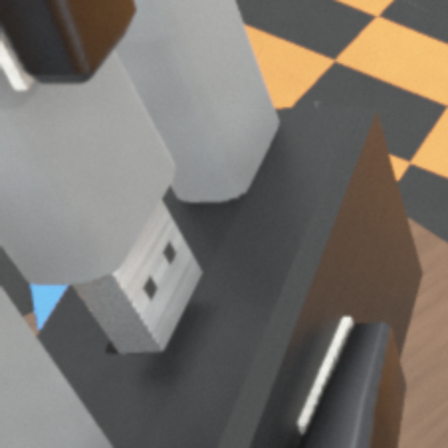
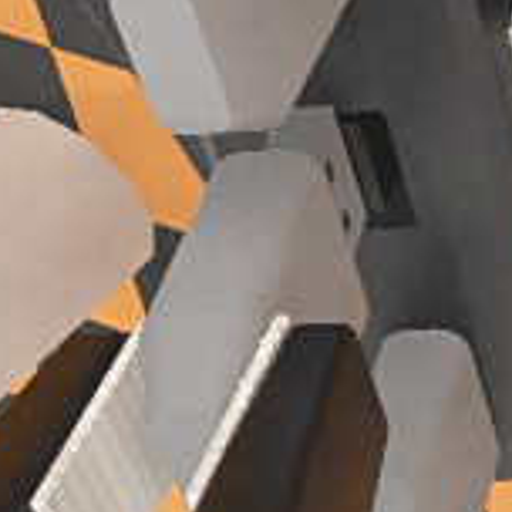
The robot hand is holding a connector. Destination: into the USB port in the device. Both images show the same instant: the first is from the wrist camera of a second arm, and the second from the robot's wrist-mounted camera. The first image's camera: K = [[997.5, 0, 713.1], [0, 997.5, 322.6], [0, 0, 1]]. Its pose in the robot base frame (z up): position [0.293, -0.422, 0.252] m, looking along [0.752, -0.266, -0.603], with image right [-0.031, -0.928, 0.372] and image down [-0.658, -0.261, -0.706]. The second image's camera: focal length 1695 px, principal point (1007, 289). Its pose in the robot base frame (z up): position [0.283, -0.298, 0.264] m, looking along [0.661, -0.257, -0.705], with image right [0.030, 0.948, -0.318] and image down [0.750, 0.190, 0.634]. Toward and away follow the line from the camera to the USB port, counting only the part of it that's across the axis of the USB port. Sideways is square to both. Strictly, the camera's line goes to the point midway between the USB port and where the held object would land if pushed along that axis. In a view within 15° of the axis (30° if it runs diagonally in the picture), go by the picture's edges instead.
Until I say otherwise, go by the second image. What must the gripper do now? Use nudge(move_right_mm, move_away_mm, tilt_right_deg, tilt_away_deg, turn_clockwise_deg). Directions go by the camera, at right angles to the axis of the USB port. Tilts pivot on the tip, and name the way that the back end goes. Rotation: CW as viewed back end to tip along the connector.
nudge(4.0, 0.5, -2, 1, 0)

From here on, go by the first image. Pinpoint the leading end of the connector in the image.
(163, 312)

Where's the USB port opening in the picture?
(151, 310)

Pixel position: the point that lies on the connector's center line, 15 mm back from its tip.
(92, 197)

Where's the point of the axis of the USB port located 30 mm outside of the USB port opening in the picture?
(10, 60)

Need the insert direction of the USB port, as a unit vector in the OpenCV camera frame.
[0.01, 0.71, 0.71]

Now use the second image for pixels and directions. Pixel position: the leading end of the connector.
(324, 163)

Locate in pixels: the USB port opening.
(372, 172)

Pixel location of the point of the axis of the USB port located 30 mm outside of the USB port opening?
(281, 387)

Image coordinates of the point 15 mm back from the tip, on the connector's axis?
(287, 263)

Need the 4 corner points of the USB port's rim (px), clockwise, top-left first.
(323, 114), (383, 110), (418, 227), (361, 230)

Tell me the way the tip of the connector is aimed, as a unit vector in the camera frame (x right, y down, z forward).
[-0.11, -0.61, 0.79]

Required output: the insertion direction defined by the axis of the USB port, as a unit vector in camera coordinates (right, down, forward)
[-0.06, -0.61, 0.79]

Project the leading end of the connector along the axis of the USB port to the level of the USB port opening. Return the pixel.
(330, 150)

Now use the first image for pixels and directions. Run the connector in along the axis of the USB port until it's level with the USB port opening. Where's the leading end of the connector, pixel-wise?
(171, 326)

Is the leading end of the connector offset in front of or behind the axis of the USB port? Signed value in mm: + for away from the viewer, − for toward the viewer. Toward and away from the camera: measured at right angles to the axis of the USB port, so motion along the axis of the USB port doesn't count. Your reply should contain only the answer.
-4

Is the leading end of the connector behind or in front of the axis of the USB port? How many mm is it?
4 mm in front
